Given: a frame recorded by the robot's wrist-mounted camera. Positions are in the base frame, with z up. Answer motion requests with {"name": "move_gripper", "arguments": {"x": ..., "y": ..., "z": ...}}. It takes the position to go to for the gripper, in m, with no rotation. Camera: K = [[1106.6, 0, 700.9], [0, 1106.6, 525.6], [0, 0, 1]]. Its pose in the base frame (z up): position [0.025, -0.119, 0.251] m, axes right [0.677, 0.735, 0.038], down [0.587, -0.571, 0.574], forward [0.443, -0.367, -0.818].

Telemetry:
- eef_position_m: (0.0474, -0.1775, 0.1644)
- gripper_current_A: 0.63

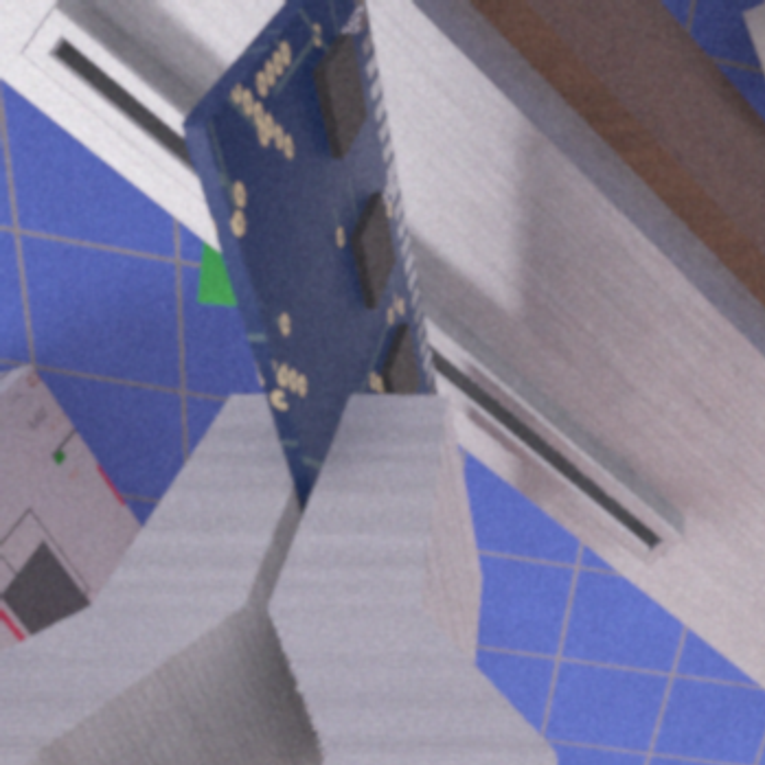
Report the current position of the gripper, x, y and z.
(0.0474, -0.1775, 0.1644)
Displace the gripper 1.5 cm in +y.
{"name": "move_gripper", "arguments": {"x": 0.0474, "y": -0.1625, "z": 0.1644}}
